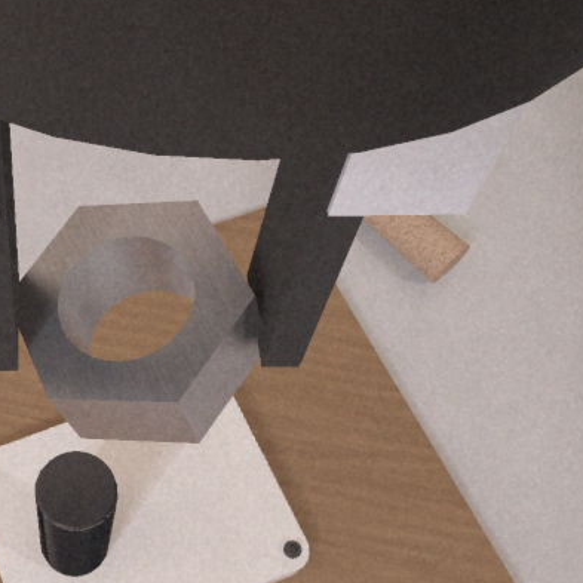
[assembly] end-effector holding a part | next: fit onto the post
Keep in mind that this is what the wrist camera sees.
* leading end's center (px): [150, 346]
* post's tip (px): [76, 489]
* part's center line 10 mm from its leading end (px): [135, 318]
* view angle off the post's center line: 16°
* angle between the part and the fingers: 18°
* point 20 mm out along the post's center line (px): [77, 462]
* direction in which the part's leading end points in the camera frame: [0.30, 0.44, 0.84]
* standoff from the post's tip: 77.6 mm
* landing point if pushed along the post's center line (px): [122, 486]
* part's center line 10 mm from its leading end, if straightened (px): [155, 317]
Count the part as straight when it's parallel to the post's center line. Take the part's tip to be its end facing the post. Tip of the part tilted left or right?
Right
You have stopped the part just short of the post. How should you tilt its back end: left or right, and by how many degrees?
Right, 17°
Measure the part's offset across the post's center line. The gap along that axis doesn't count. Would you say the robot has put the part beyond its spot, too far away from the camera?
Yes
